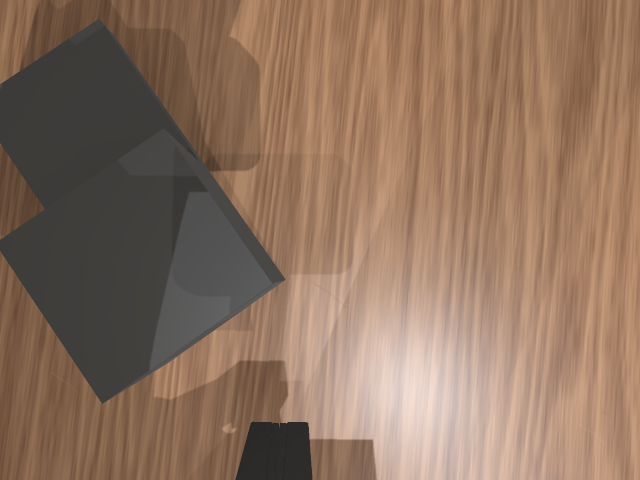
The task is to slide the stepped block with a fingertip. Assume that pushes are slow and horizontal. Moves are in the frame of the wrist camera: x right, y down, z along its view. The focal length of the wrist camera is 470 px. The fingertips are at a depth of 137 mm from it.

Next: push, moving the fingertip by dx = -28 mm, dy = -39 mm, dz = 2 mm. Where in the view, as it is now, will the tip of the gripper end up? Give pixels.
(185, 301)

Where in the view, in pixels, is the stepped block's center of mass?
(146, 228)

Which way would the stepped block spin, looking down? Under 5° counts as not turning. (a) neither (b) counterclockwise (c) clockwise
a

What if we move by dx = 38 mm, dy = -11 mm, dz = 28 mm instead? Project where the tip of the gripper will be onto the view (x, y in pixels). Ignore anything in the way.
(396, 373)

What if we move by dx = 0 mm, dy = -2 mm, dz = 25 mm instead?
(286, 401)
